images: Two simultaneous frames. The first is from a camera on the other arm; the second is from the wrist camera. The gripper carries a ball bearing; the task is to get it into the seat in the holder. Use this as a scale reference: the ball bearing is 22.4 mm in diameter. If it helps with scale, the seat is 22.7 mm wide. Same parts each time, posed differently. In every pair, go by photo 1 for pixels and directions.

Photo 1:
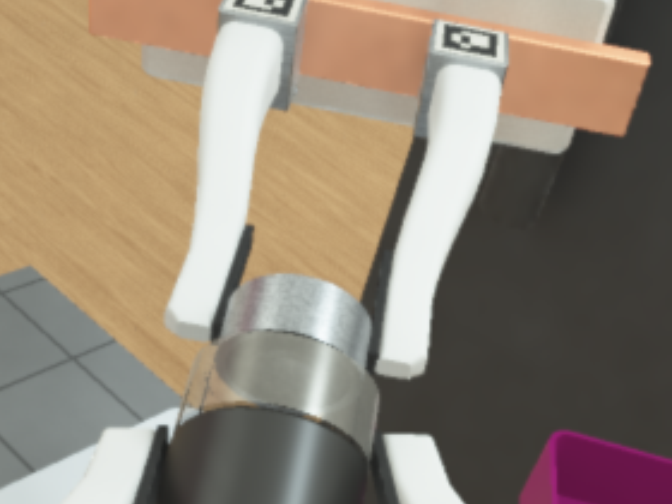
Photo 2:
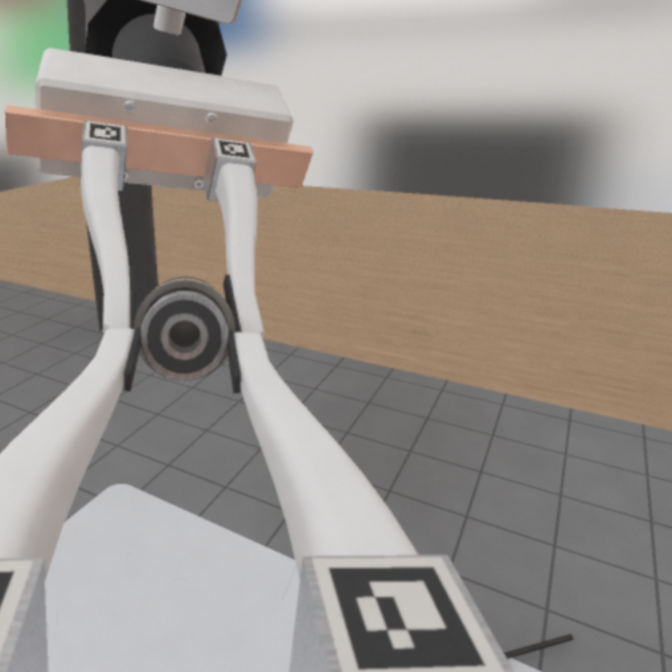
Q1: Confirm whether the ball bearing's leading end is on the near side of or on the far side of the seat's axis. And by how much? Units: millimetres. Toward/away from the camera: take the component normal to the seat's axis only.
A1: 0.0 mm

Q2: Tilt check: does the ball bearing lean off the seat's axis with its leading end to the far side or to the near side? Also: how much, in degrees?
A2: 0°

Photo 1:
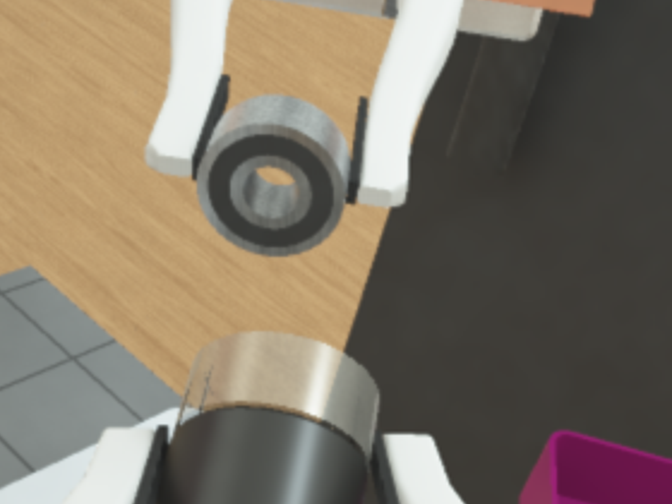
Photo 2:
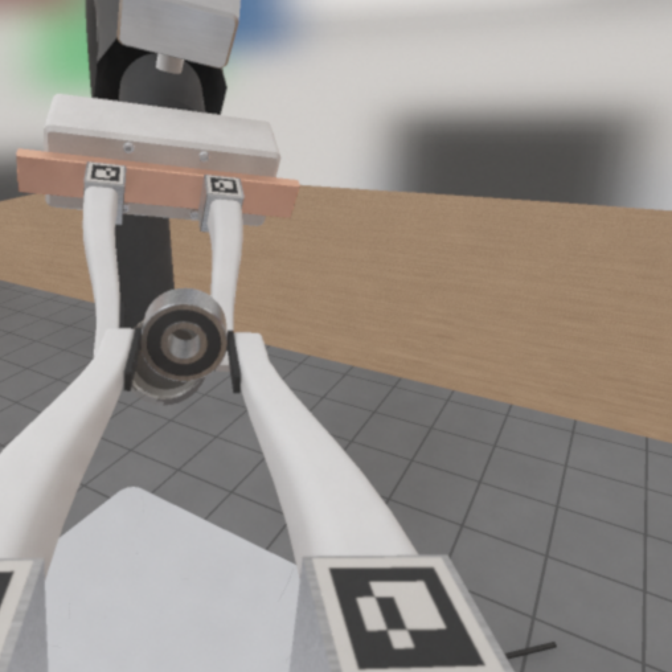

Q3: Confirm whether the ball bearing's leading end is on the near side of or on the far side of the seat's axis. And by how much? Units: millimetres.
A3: near side, 13.6 mm

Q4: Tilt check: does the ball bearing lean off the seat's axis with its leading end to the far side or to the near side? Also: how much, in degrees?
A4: near side, 18°

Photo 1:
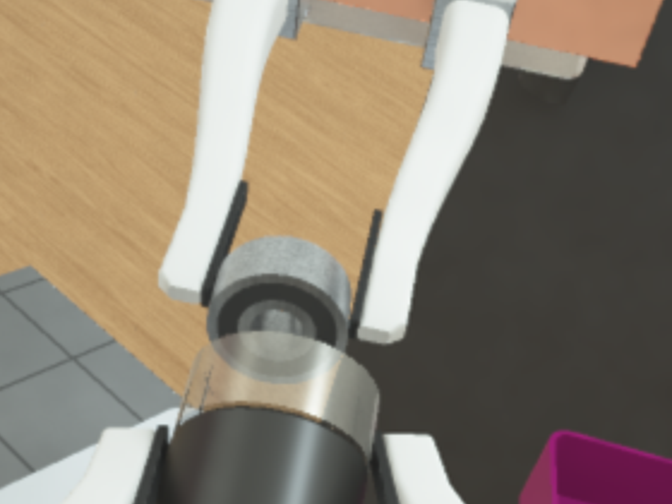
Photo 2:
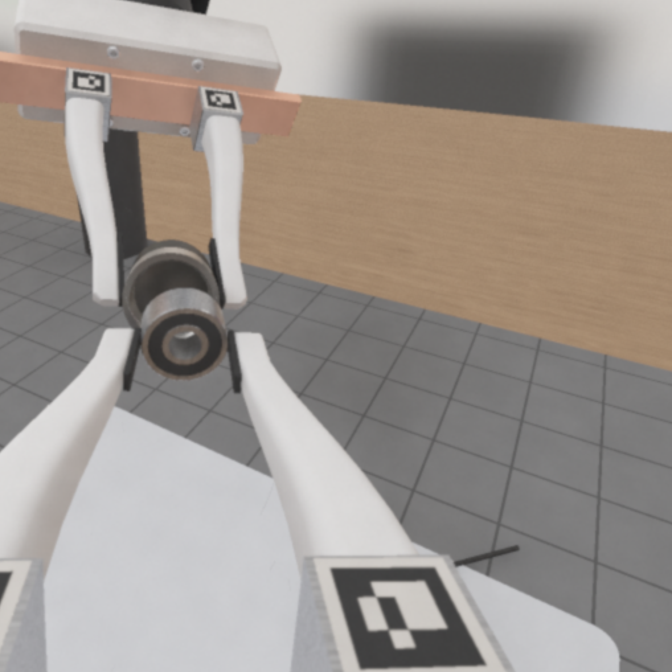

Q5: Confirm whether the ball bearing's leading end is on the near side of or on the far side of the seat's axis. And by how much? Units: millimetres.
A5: far side, 4.0 mm

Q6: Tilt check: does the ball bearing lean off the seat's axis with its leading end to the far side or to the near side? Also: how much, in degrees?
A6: near side, 15°

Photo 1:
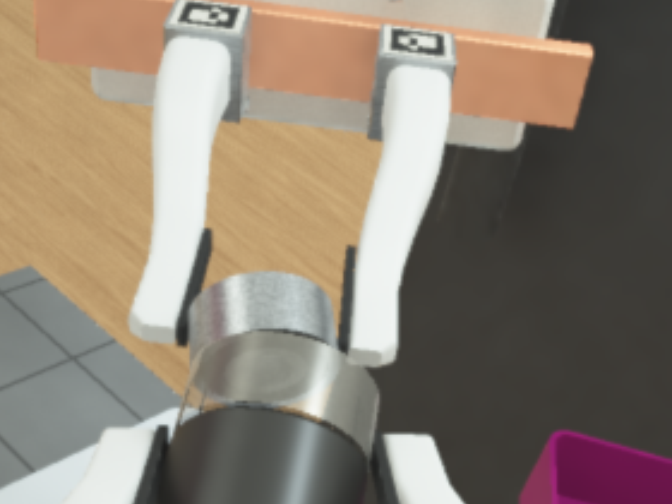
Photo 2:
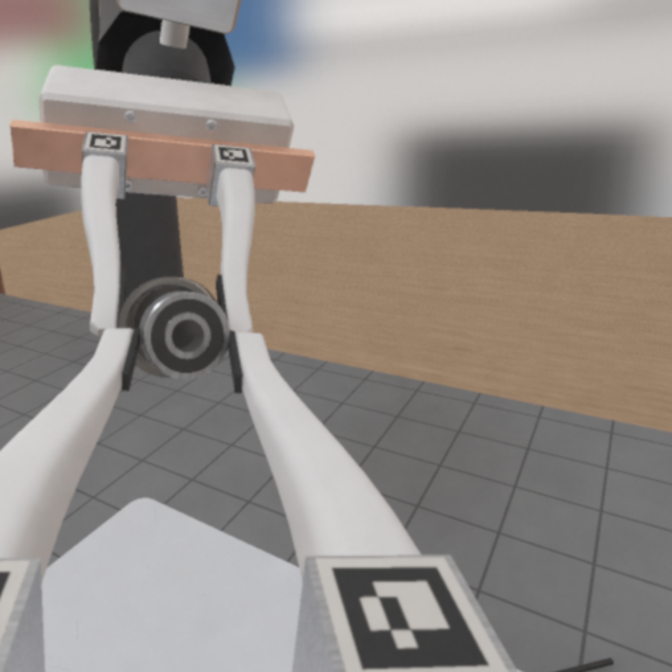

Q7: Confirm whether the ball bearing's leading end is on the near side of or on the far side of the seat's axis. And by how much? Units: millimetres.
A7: far side, 1.2 mm
